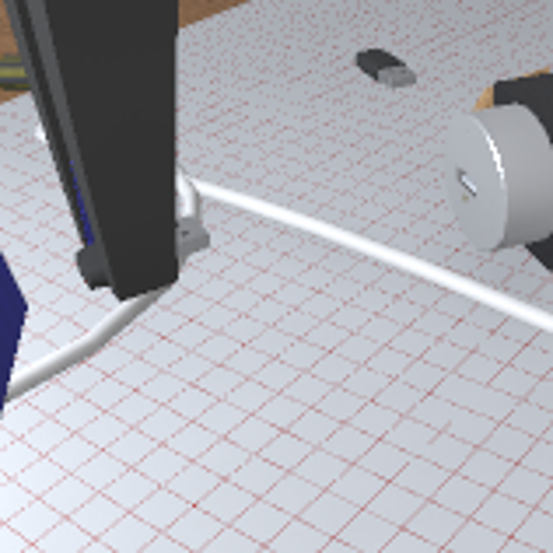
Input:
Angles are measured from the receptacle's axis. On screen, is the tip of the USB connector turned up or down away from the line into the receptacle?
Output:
up

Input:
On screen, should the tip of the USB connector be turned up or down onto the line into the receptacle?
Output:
down

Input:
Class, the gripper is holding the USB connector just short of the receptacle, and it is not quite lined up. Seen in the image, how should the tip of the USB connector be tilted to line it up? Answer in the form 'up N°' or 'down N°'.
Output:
down 6°

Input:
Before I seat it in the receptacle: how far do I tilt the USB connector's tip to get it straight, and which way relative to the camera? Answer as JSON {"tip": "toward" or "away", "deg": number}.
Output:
{"tip": "toward", "deg": 8}

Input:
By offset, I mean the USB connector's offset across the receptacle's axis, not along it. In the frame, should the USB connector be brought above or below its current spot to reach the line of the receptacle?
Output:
Below

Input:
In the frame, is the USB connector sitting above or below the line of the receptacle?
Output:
Above

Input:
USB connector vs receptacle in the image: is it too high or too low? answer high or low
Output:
high
